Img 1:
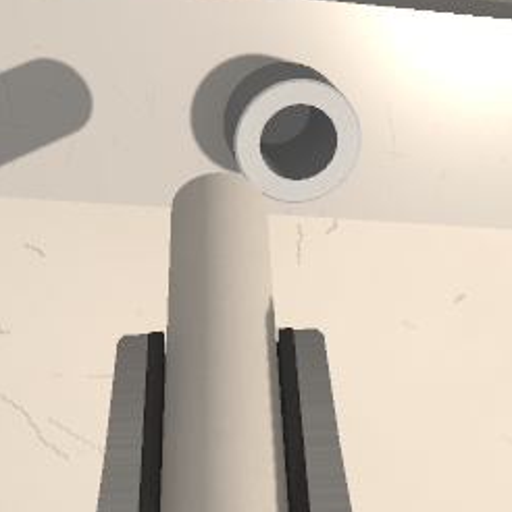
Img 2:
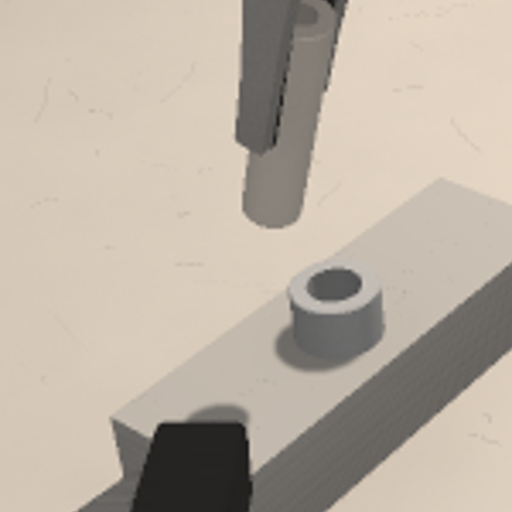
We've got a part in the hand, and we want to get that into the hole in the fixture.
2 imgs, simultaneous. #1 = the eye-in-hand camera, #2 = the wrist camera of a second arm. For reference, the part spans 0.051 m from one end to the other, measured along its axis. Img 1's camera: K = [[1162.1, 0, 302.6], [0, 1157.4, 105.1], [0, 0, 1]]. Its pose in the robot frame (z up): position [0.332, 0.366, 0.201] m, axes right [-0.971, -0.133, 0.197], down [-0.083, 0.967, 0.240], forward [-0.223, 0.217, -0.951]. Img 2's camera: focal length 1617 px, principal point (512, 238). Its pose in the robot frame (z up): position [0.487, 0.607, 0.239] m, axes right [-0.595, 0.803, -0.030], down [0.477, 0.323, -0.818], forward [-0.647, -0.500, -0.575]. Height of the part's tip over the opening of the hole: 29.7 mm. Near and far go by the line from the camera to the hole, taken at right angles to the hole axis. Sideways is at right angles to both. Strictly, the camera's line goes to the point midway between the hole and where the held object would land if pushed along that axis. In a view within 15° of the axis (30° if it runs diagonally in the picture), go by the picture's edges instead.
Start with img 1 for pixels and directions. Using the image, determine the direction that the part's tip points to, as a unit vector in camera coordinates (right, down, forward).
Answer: [-0.07, -0.56, 0.83]

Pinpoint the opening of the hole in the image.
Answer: (298, 142)

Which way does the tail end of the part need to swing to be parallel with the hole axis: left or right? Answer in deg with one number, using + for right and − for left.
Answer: +15

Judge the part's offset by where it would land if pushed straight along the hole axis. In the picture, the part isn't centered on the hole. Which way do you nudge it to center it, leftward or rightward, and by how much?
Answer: Rightward, 13.8 mm

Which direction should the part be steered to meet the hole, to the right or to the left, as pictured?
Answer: It should be steered to the right.

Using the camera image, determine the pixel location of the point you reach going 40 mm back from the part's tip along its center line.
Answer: (223, 478)

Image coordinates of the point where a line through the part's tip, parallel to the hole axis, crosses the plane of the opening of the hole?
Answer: (193, 144)

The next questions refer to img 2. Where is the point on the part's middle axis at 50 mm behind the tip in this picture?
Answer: (302, 18)

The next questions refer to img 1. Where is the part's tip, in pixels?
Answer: (219, 210)

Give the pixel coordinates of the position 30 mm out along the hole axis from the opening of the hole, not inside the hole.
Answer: (345, 206)

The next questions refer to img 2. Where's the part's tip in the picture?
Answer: (272, 205)

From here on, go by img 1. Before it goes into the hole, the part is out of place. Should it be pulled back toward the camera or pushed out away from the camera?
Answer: Pushed out

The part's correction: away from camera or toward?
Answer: Away from the camera.

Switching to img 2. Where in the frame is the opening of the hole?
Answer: (334, 285)

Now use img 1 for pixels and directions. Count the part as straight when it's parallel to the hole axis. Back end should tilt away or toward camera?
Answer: toward

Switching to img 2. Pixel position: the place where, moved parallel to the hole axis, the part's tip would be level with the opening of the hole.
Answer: (288, 325)

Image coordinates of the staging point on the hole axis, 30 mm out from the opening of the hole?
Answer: (320, 164)

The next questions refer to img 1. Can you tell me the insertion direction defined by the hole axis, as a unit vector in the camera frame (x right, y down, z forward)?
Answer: [-0.20, -0.24, 0.95]
